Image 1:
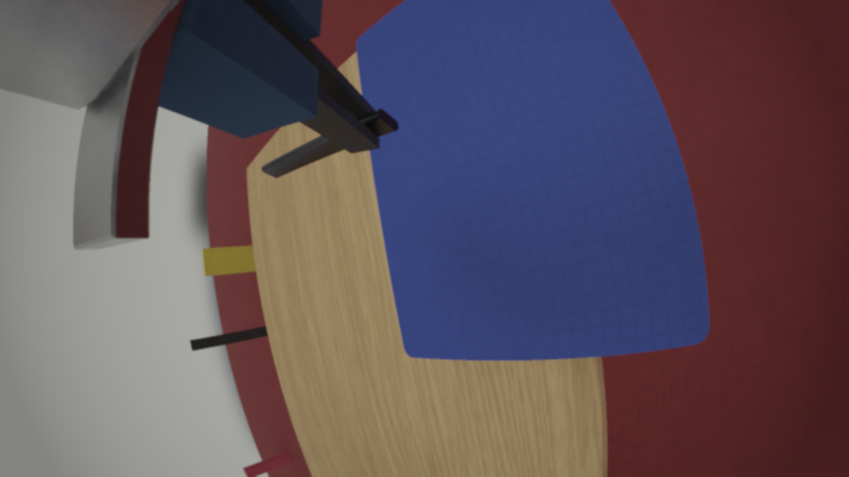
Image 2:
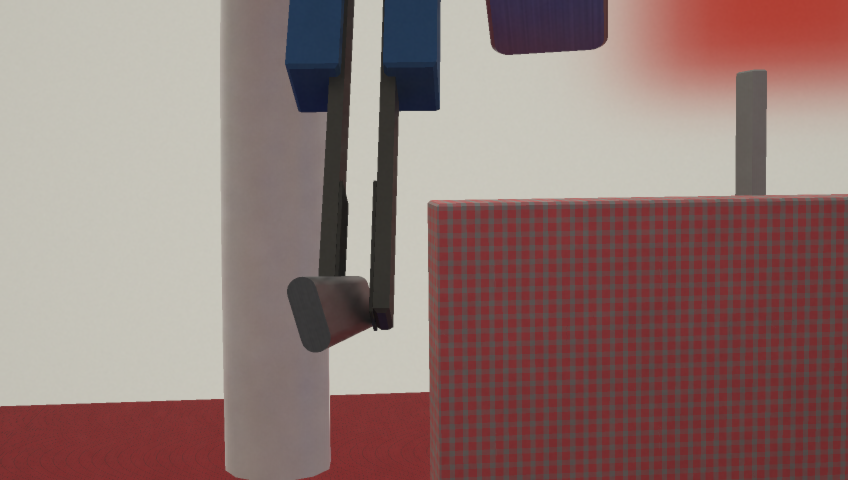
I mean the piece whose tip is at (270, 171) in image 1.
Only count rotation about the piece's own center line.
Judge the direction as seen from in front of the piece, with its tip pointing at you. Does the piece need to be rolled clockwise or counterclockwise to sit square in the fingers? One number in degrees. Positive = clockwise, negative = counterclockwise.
17
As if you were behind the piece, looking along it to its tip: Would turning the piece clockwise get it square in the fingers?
no
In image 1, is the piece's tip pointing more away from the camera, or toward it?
away
